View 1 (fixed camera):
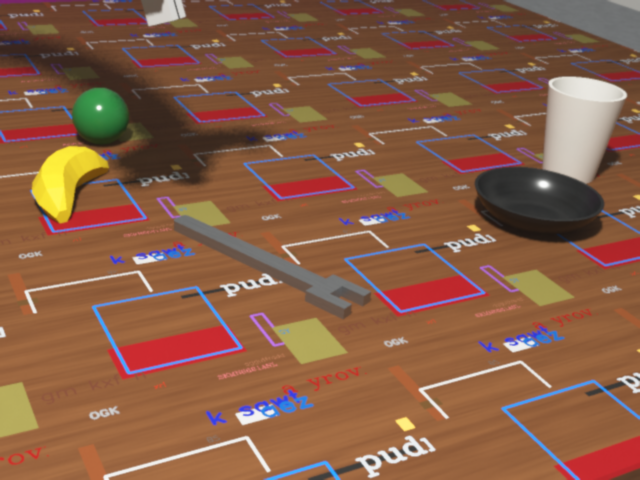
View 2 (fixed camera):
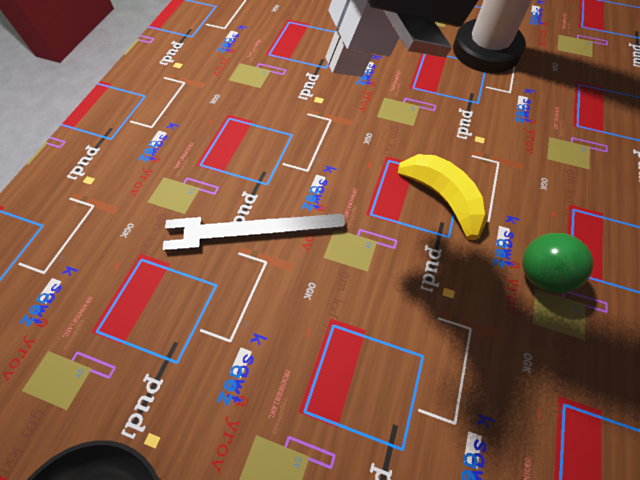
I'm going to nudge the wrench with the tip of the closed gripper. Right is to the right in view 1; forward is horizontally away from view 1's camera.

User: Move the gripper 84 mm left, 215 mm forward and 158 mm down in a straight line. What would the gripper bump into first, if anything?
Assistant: The ball
